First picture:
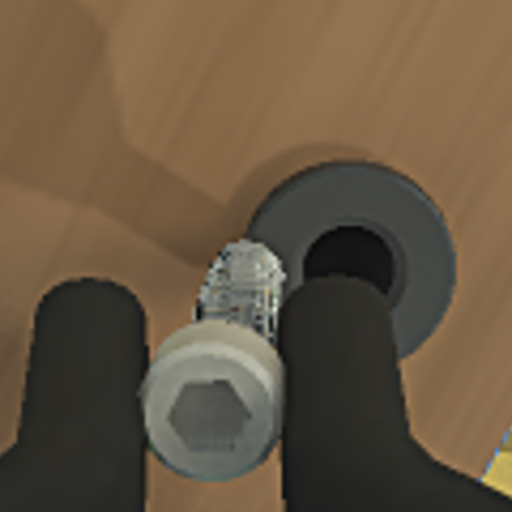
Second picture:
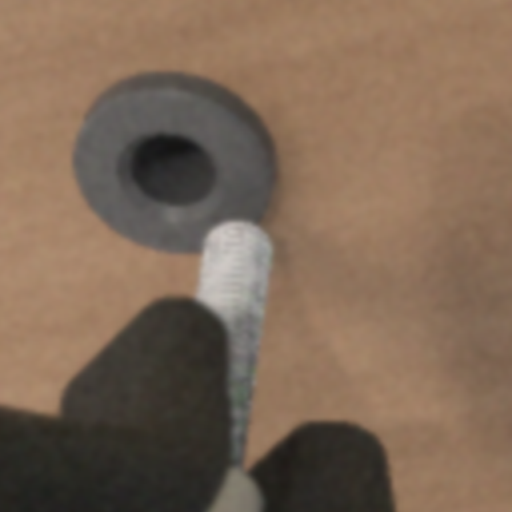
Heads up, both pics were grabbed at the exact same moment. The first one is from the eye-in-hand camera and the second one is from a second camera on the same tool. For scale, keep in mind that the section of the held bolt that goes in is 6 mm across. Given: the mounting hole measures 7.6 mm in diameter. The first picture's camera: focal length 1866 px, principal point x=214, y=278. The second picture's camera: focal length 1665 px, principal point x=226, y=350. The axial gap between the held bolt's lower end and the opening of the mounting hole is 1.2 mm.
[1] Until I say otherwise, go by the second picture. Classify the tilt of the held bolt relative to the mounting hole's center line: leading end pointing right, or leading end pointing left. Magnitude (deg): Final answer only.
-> Left, 4.3°
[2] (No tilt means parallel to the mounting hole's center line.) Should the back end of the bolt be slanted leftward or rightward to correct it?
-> It should be slanted leftward.
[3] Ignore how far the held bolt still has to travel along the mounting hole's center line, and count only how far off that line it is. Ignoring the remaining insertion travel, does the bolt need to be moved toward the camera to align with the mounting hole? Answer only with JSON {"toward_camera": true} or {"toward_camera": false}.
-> {"toward_camera": true}
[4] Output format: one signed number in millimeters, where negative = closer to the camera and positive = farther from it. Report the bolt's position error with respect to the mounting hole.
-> 4
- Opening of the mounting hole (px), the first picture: x=349, y=273
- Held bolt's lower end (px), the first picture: x=246, y=275
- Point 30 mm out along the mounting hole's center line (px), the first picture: x=383, y=393
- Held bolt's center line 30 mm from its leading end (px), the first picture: x=214, y=395
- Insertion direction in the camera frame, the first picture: [0.00, -0.26, 0.96]
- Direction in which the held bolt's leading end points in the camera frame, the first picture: [0.08, -0.26, 0.96]
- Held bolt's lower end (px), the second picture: x=239, y=246
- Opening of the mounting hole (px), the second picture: x=170, y=177
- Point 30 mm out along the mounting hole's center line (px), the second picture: x=89, y=417
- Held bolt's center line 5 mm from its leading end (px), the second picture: x=233, y=285
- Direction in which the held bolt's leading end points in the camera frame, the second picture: [0.11, -0.71, 0.70]
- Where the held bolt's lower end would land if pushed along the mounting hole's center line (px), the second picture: x=241, y=237
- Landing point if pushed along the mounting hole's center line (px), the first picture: x=245, y=271
